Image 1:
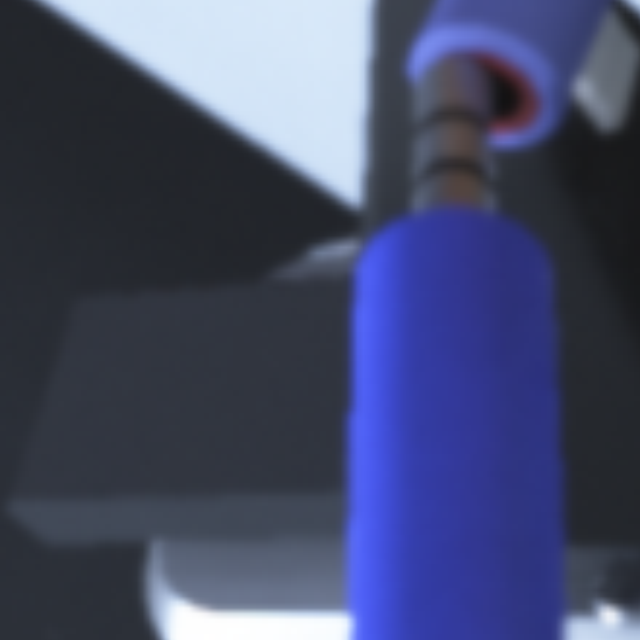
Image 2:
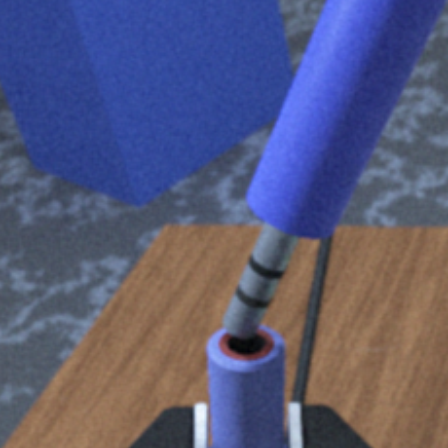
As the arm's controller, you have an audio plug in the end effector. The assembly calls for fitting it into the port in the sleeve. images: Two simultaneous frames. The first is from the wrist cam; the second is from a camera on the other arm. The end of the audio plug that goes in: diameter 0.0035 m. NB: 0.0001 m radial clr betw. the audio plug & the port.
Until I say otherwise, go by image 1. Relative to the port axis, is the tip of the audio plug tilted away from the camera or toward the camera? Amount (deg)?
away, 15 degrees
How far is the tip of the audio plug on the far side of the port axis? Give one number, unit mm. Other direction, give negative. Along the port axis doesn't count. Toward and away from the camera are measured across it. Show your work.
Image 1: tip at (453, 79), port at (484, 92)
Image 2: tip at (237, 330), port at (246, 343)
Let g be the gap along the axis, d the offset away from image 1's camera, and s the offset to the right in image 1
s ≈ -1.6 mm
In image 1 it looks 0.1 mm out along the axis: 0.76 g + 0.65 d + 0.01 s = 0.1
In image 2 it looks 1.3 mm out along the axis: 0.79 g - 0.45 d - 0.41 s = 1.3
Solving: g = 0.6 mm, d = -0.5 mm
=> -0.5
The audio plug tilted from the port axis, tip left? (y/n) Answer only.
yes
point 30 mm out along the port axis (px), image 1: (253, 608)
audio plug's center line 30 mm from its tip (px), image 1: (456, 556)
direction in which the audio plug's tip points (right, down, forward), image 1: [0.00, -0.75, 0.66]
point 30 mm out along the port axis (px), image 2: (241, 34)
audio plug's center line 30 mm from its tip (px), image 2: (367, 42)
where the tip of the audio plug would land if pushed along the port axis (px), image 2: (237, 335)
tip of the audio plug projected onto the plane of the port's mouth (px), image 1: (456, 71)
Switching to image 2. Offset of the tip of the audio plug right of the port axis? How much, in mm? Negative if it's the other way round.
-0.8
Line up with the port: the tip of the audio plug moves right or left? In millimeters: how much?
right, 0.8 mm
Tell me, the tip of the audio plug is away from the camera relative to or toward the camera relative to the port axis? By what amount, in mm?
away, 1.4 mm
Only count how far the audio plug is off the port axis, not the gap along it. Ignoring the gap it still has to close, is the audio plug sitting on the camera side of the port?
No
